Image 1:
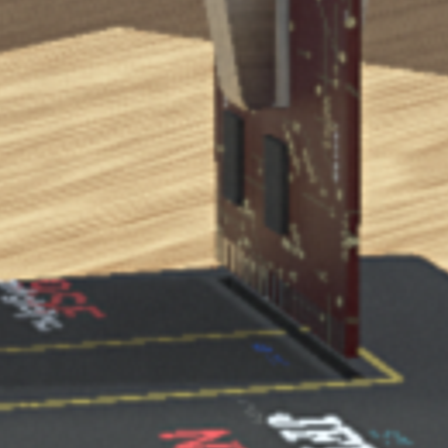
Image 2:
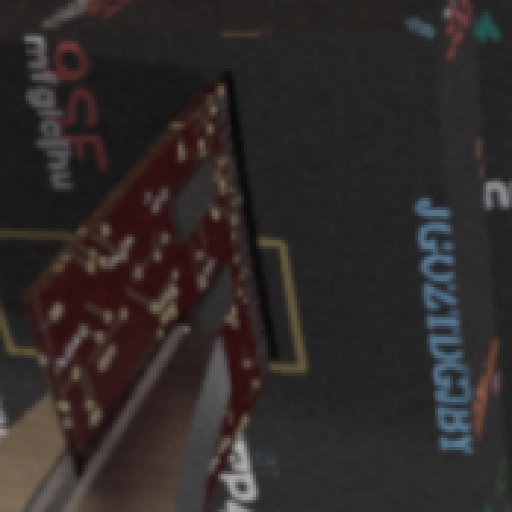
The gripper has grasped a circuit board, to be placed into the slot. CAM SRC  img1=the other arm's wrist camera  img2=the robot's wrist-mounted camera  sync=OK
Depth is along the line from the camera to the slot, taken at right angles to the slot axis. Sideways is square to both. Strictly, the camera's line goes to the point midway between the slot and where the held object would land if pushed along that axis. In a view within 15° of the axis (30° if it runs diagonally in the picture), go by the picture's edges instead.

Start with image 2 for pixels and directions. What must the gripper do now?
It's lined up and straight, so push it straight in.
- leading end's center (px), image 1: (282, 306)
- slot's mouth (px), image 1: (284, 324)
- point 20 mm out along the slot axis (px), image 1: (283, 163)
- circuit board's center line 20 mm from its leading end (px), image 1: (282, 145)
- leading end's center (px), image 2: (241, 233)
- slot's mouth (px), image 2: (248, 225)
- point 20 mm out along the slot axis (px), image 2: (196, 305)
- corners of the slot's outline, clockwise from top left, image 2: (216, 71), (233, 71), (280, 361), (264, 360)
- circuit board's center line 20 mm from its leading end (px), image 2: (189, 316)
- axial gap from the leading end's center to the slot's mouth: 2.3 mm
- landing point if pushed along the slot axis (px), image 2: (246, 225)
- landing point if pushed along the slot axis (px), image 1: (282, 324)
